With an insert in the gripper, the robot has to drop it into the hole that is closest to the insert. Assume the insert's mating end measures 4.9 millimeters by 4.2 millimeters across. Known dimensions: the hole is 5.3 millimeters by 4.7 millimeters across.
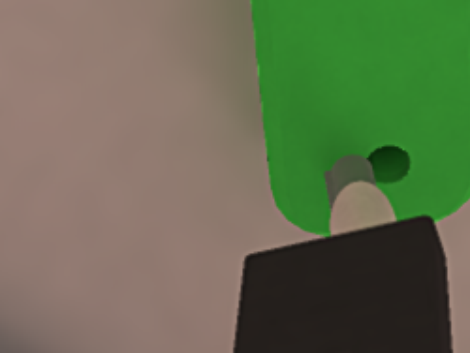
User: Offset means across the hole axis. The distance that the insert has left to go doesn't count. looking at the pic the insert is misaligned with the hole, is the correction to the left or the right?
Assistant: to the right

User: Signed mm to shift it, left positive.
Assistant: -3.7 mm

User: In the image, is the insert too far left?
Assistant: Yes
